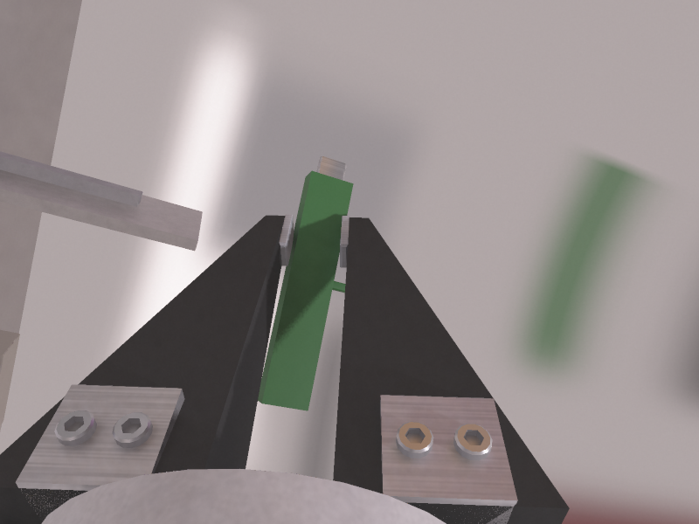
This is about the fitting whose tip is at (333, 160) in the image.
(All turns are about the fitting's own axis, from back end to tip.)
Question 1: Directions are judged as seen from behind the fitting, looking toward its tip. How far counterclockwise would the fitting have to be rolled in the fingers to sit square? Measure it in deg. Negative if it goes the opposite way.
21.1
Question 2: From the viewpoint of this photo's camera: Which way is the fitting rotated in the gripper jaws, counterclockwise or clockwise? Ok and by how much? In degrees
21.1° clockwise
